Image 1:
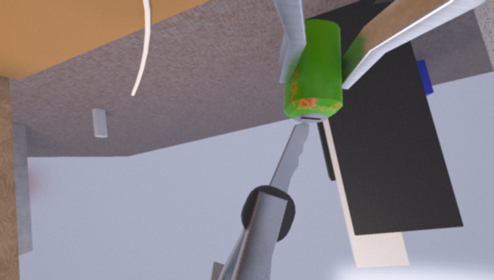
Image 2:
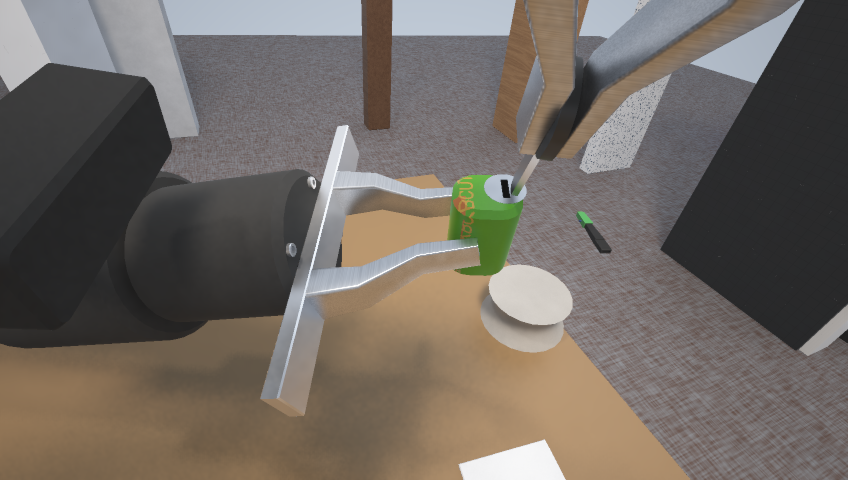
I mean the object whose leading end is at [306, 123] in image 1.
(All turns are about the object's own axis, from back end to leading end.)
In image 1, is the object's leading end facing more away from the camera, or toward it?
Away
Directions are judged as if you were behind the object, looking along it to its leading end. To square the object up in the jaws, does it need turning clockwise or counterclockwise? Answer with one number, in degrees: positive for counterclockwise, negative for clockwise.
+8
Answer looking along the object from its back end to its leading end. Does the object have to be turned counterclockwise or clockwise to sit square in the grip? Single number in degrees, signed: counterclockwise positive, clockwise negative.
+8
